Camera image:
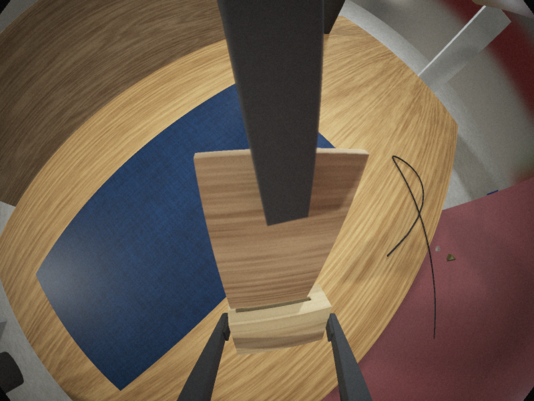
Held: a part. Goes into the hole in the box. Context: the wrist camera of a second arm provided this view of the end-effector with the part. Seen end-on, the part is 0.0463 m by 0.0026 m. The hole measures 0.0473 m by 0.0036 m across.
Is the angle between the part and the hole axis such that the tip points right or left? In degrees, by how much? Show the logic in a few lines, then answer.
Tip at (268, 303)
50 mm back along its center line: (275, 259)
If it were straight, that would be at (265, 231)
The difference has a component of 9.0 px right
At about 2.32 px/mm, that's 9.0 / 2.32 = 3.9 mm
Its tail end leans asin(3.9 / 50) = 4° that way, so its tip points left
Answer: 4 deg left
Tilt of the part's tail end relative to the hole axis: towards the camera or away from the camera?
towards
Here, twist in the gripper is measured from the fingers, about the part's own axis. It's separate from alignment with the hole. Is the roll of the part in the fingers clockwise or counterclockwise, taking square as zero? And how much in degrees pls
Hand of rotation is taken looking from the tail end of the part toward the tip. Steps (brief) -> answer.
Across its tip, its midline runs from (230, 307) to (305, 296)
Square in the fingers, that would run from (230, 307) to (305, 296)
So it's rolled about 0°
Answer: 0 deg
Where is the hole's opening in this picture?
(274, 304)
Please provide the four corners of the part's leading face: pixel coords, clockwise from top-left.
(230, 305), (304, 294), (306, 298), (230, 309)
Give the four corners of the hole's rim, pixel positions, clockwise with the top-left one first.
(235, 307), (309, 295), (311, 299), (235, 312)
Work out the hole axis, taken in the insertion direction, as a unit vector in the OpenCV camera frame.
[0.03, 0.94, 0.35]
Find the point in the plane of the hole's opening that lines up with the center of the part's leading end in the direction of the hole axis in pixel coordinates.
(268, 305)
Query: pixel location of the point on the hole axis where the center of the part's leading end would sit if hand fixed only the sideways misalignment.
(274, 301)
